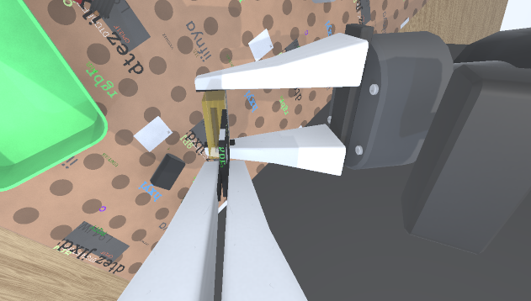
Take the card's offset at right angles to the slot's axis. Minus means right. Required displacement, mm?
5 mm
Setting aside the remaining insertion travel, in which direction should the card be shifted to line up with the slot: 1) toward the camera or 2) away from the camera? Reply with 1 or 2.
2
